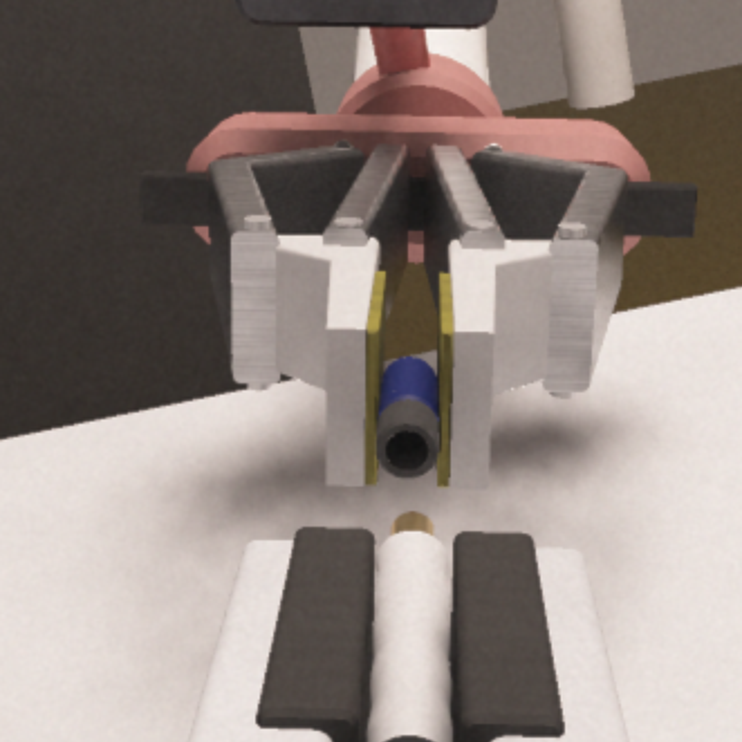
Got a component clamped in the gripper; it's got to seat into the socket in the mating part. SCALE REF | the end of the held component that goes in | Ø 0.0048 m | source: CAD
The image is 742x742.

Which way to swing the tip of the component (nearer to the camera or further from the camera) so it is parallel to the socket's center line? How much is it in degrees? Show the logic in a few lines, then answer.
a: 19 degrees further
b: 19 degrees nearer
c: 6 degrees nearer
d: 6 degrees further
If it were straight, the component would be seen about 29° from end-on
It's seen about 35° from end-on
Its rear end leans 35 - 29 = 6° further from the camera, so its tip points nearer to the camera
So: d

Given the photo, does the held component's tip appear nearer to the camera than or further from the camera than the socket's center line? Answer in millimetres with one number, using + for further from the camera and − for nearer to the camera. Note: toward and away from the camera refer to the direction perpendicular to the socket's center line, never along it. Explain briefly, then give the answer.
Tip at [412, 528], socket at [407, 450]
Gap along the axis ≈ 17.7 mm
Pushed straight in, it lands at [414, 459]
Its miss has a component of 8.2 px further from the camera
Scale that way ≈ 7.36 px/mm
Offset = 8.2 / 7.36 = 1.1 mm
So: 1.1

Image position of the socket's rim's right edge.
[428, 451]

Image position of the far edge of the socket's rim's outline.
[406, 470]

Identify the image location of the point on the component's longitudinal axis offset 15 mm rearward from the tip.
[411, 617]

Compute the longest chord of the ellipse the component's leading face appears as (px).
43

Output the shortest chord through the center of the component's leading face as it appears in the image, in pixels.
36

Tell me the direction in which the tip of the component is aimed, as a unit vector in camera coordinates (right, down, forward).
[0.02, -0.34, 0.94]

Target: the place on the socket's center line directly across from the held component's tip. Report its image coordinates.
[404, 519]

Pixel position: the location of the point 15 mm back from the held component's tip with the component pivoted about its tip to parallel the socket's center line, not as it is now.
[410, 603]

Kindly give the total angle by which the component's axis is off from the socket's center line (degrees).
6

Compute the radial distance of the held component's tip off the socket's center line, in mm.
1.5
